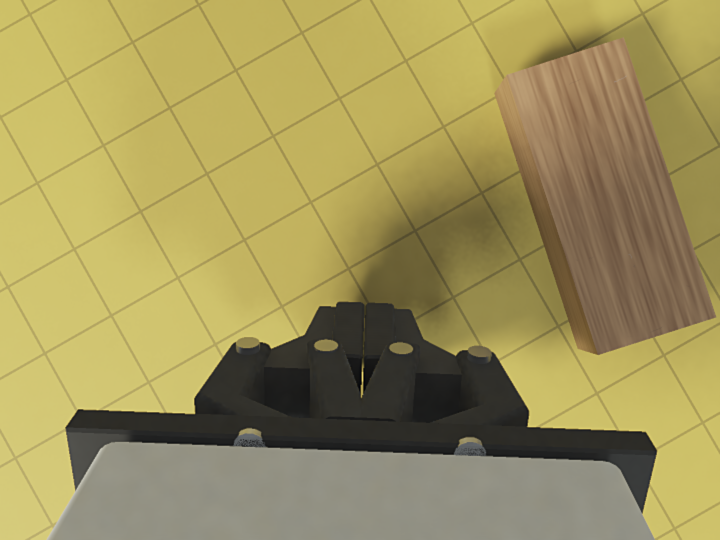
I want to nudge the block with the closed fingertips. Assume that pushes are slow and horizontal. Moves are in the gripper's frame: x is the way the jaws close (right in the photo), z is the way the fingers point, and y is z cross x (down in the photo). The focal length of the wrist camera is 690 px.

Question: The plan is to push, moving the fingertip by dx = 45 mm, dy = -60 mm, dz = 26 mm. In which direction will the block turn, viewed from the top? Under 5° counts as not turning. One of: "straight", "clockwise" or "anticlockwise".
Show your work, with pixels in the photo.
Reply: The push goes from (363, 342) to (568, 66).
In the photo, it goes mostly up.
The center of mass is at (599, 199).
The push's line passes left of the center of mass.
Pushing up, left of the center of mass, turns it clockwise.
Answer: clockwise
